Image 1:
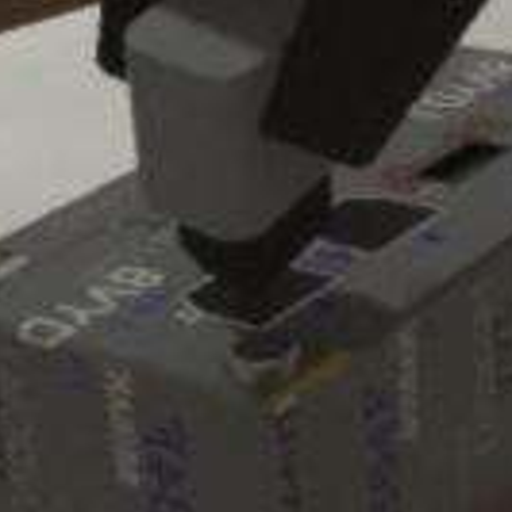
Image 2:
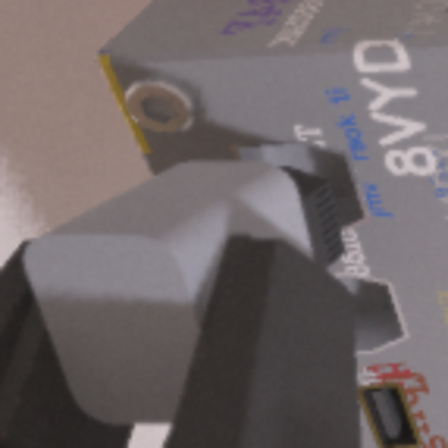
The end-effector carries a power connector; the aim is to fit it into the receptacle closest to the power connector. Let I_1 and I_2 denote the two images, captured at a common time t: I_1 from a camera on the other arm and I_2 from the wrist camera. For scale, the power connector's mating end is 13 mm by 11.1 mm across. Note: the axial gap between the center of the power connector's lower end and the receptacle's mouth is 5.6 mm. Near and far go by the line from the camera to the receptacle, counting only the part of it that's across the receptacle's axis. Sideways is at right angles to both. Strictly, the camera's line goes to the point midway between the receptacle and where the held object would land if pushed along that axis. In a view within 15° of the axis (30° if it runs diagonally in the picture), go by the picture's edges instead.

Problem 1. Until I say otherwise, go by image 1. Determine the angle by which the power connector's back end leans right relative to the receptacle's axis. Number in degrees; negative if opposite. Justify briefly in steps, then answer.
Tip at (251, 241)
20 mm back along its center line: (239, 79)
If it were straight, that would be at (237, 53)
The difference has a component of 0.1 px right
At about 10.5 px/mm, that's 0.1 / 10.5 = 0.0 mm
Its back end leans asin(0.0 / 20) = 0° that way
Answer: 0
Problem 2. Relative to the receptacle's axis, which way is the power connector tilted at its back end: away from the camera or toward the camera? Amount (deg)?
toward, 16°
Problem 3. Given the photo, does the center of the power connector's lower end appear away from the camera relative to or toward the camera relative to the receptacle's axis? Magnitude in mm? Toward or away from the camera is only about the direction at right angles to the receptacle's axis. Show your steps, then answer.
Image 1: tip at (251, 241), receptacle at (255, 291)
Image 2: tip at (292, 216), receptacle at (305, 190)
Let g be the gap along the axis, d the offset away from image 1's camera, and s the offset to the right in image 1
s ≈ 0.0 mm
In image 1 it looks 5.1 mm out along the axis: 0.91 g + 0.42 d = 5.1
In image 2 it looks 0.0 mm across the axis (right is positive): 0.96 d - 0.27 s = 0.0
Solving: g = 5.6 mm, d = 0.0 mm
Answer: 0.0 mm
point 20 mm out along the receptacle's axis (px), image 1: (241, 107)
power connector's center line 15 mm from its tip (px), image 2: (213, 272)
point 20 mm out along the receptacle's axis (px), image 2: (251, 294)
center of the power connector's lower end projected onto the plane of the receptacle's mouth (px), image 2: (305, 190)
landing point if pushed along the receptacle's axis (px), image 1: (254, 291)
